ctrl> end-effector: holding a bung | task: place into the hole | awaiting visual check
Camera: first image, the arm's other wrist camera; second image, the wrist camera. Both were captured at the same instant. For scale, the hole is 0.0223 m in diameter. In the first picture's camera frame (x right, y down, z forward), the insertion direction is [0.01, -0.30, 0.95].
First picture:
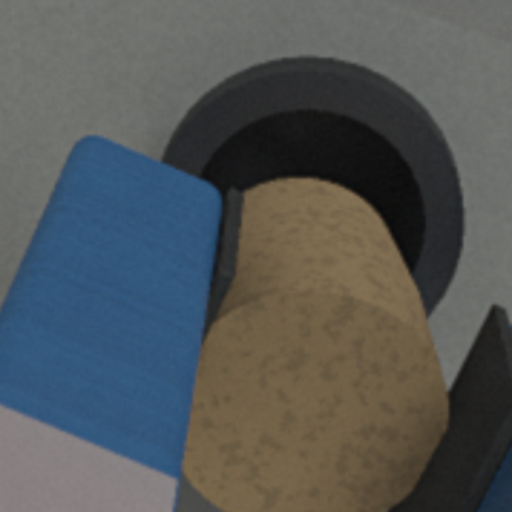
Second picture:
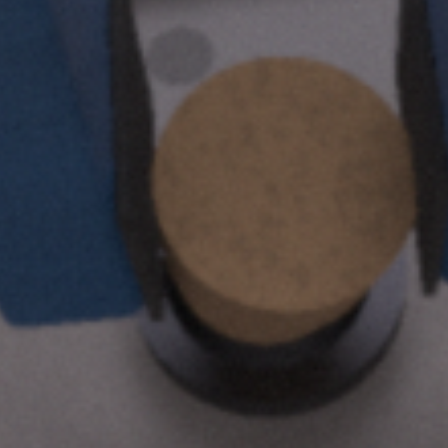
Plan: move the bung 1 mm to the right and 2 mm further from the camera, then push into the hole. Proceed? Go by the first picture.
No. That move goes the wrong way. Tilt the bung's rear end 3° to the left and 10° nearer to the camera, pivoting on its leading end. Move the bung 1 mm to the right and 2 mm nearer to the camera. Then slide it straight in.
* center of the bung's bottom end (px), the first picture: (296, 267)
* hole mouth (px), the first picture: (307, 224)
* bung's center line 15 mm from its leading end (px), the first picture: (302, 350)
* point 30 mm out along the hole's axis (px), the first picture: (303, 333)
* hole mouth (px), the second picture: (267, 268)
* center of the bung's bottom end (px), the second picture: (263, 256)
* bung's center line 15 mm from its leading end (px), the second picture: (276, 214)
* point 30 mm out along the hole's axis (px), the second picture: (251, 144)
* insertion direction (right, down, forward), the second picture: [-0.02, 0.29, 0.96]
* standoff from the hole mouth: 8 mm
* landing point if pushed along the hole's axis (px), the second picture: (267, 284)
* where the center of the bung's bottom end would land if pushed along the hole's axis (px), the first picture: (298, 240)
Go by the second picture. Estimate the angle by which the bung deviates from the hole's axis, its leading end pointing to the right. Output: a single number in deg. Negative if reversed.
-6
